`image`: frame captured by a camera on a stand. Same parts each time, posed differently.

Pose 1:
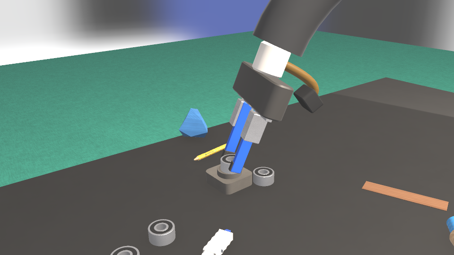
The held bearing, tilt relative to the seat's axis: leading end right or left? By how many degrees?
0°
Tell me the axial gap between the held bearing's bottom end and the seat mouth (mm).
6.9

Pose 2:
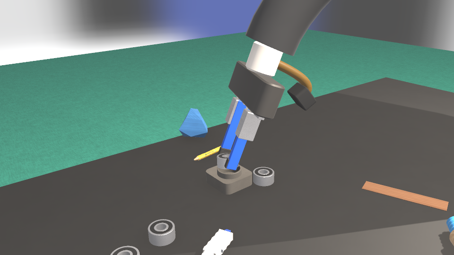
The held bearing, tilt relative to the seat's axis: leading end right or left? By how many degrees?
1° right
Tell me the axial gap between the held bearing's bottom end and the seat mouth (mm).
3.6

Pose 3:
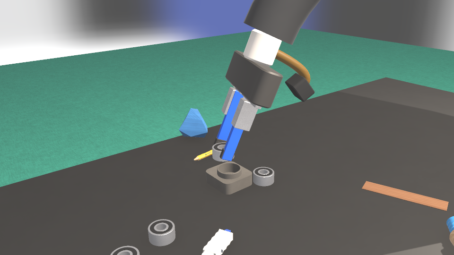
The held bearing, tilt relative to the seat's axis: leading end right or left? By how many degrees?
0°
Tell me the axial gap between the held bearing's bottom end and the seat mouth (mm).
22.3

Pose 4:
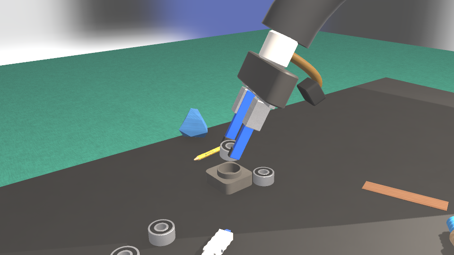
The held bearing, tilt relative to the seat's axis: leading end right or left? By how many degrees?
5° left
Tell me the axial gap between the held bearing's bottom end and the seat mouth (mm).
24.4

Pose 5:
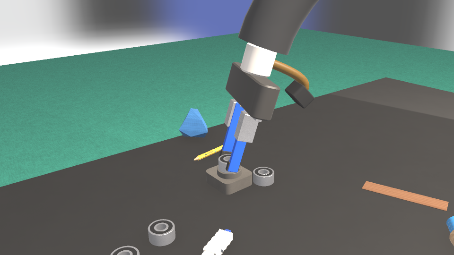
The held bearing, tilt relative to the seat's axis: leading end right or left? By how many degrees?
0°
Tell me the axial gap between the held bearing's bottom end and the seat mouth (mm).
0.2

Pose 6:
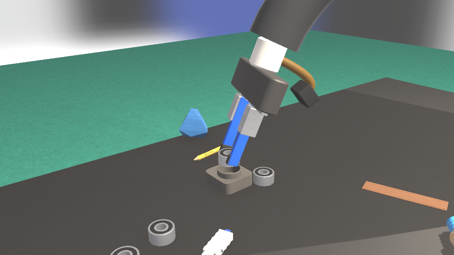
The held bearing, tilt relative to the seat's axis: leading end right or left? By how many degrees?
0°
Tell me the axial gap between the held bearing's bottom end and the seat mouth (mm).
10.9

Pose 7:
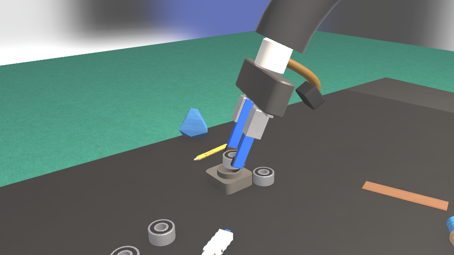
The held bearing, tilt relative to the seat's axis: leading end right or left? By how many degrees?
0°
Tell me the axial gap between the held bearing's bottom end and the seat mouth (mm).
10.2

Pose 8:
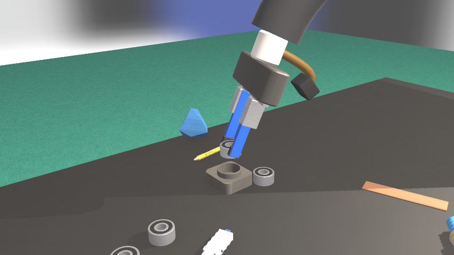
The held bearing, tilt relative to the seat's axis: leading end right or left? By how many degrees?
0°
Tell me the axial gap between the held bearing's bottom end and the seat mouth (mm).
18.4
